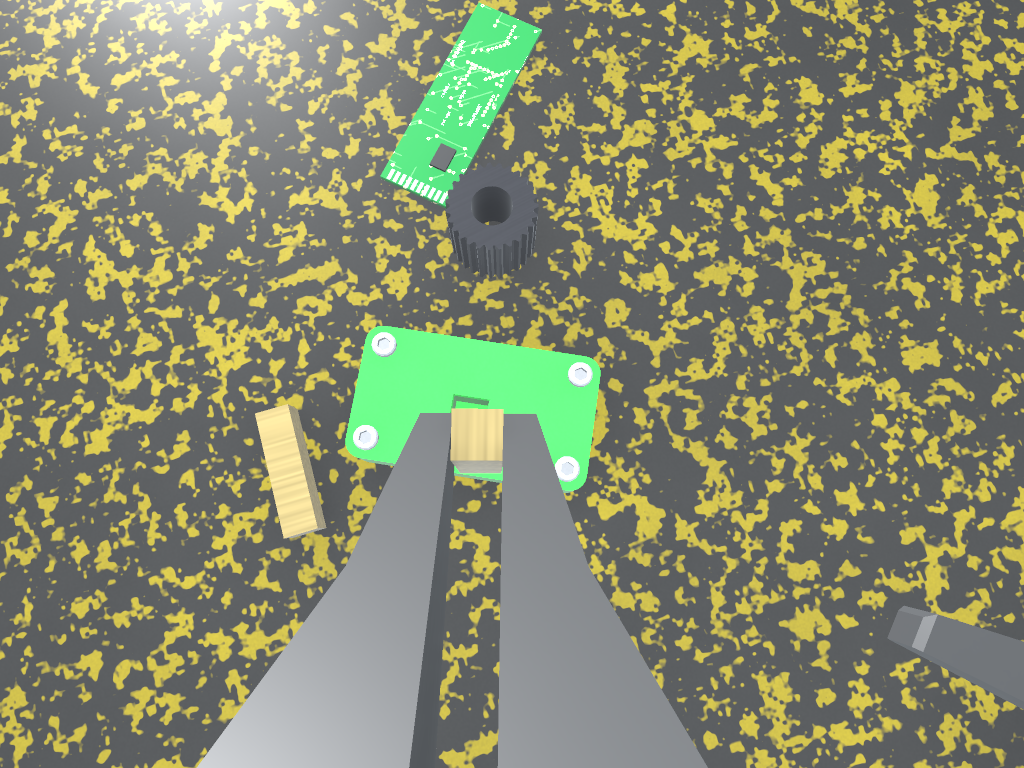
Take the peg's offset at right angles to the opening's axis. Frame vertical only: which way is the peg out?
Toward the bottom
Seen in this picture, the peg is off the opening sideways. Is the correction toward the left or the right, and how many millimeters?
Toward the left, 4 mm
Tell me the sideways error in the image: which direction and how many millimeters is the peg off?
Right, 4 mm
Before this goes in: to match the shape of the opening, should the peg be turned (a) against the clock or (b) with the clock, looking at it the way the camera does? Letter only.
b
